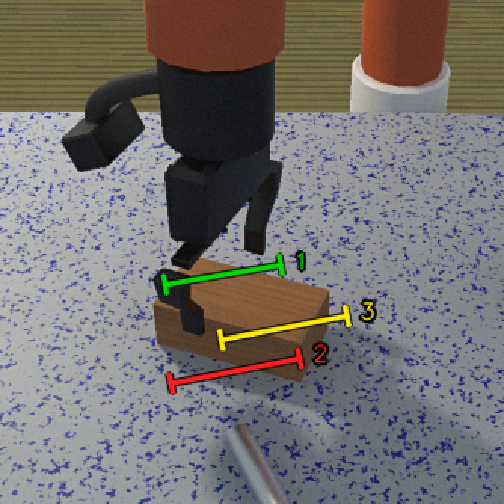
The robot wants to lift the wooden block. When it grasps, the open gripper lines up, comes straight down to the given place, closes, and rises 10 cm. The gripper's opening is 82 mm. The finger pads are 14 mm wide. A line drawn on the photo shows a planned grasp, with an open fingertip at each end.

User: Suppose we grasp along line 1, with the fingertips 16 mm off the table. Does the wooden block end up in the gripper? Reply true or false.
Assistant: false
